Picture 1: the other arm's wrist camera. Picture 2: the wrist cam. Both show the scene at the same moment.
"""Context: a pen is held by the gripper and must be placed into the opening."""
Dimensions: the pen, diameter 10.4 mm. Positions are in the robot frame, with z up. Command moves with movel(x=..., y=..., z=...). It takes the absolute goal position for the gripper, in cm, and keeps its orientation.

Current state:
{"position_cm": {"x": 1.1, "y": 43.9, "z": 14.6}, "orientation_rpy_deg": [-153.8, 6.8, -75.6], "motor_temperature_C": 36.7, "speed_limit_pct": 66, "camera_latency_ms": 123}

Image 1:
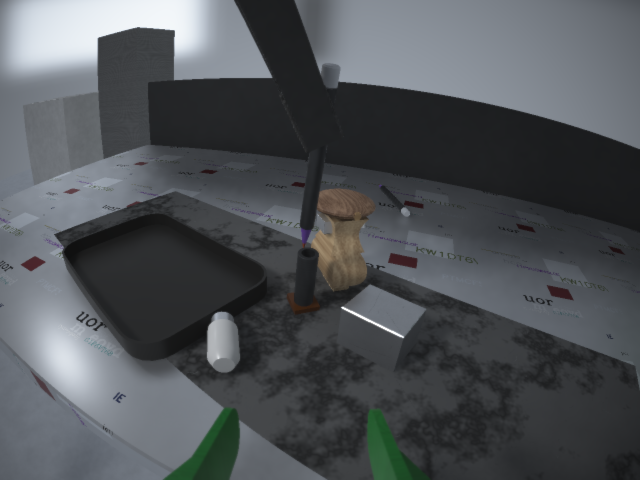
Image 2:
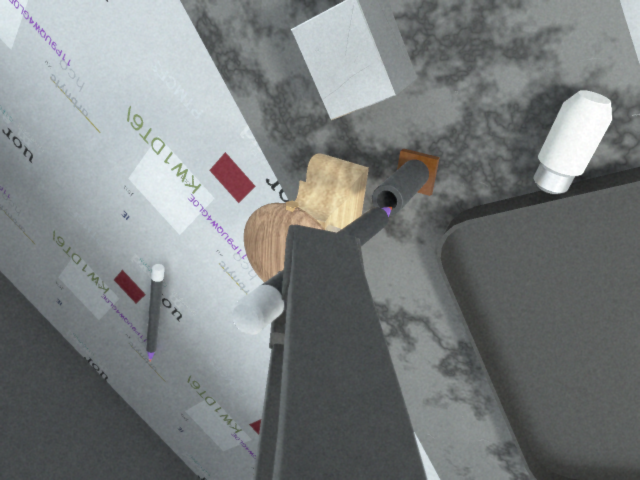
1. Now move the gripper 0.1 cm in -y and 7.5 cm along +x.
movel(x=8.6, y=43.8, z=14.6)
